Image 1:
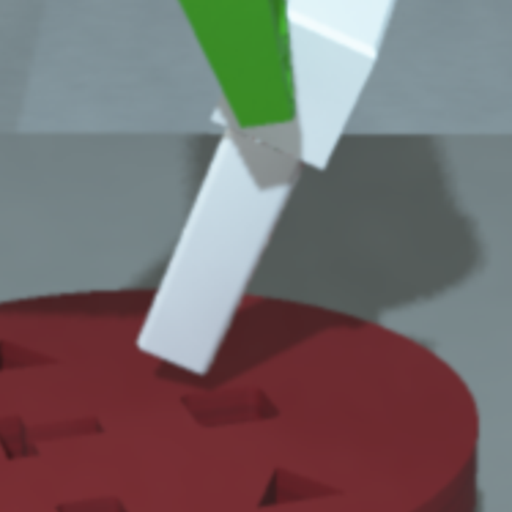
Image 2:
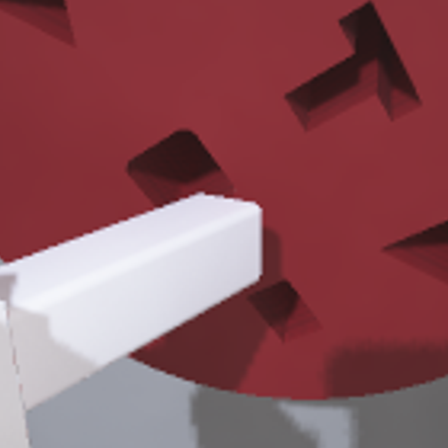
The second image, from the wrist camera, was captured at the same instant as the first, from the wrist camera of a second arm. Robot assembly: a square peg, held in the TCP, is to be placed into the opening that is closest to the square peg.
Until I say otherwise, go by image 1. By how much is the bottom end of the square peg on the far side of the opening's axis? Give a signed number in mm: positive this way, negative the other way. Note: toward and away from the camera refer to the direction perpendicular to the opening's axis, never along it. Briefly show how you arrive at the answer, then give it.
Image 1: tip at (179,339), opening at (230,406)
Image 2: tip at (229,236), opening at (180,180)
Let g be the gap along the axis, d the offset away from image 1's camera, and s the offset to the right in image 1
s ≈ -9.4 mm
In image 1 it looks 13.1 mm out along the axis: 0.91 g + 0.41 d + 0.01 s = 13.1
In image 2 it looks 11.7 mm across the axis (right is positive): 0.62 d - 0.78 s = 11.7
Solving: g = 11.3 mm, d = 7.0 mm
Final answer: 7.0
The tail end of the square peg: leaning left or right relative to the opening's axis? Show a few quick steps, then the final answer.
Tip at (179,339)
50 mm back along its center line: (261,154)
If it were straight, that would be at (170,86)
The difference has a component of 87.9 px right
At about 5.61 px/mm, that's 87.9 / 5.61 = 15.7 mm
Its tail end leans asin(15.7 / 50) = 18° that way, so its tip points left
Final answer: Right
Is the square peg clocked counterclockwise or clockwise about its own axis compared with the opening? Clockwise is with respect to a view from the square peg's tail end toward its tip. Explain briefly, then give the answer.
Across its tip, its midline runs from (149,327) to (209,352)
Matched to the opening, that would run from (148,338) to (209,341)
So it's rolled about 28° clockwise
Final answer: Clockwise
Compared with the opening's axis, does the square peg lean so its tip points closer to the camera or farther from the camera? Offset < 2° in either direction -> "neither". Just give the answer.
Farther
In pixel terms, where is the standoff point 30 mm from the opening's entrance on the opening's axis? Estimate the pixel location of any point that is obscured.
(226,260)
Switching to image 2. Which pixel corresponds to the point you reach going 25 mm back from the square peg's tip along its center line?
(143,277)
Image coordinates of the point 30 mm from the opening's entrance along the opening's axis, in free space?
(146,283)
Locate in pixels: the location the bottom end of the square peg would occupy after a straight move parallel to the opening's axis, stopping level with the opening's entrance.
(238,200)
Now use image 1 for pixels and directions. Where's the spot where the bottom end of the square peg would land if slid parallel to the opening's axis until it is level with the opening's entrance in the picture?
(181,393)
